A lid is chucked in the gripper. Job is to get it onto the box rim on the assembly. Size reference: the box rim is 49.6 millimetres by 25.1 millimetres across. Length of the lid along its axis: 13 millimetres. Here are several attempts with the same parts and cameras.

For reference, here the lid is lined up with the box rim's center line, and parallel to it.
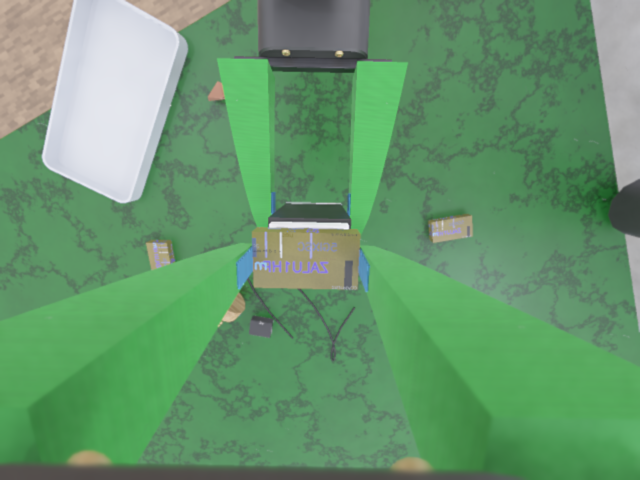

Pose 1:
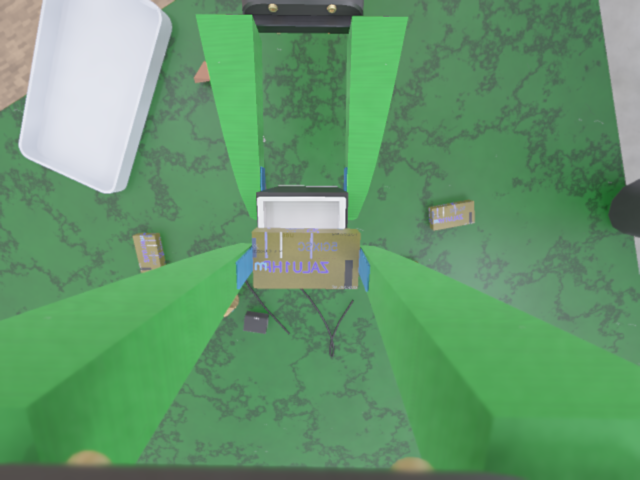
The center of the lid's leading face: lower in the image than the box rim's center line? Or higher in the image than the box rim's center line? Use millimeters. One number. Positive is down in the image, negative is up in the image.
18
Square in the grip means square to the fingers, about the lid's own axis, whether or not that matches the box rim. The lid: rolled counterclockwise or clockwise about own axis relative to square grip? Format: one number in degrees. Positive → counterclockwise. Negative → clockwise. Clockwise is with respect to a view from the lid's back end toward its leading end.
0
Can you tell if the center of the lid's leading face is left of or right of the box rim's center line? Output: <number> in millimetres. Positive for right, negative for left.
3
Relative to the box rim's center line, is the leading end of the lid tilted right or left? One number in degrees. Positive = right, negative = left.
-1
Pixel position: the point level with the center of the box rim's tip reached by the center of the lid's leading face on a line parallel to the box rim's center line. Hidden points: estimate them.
[307, 250]
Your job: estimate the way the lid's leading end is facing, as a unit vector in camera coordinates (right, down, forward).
[-0.03, -0.23, 0.97]
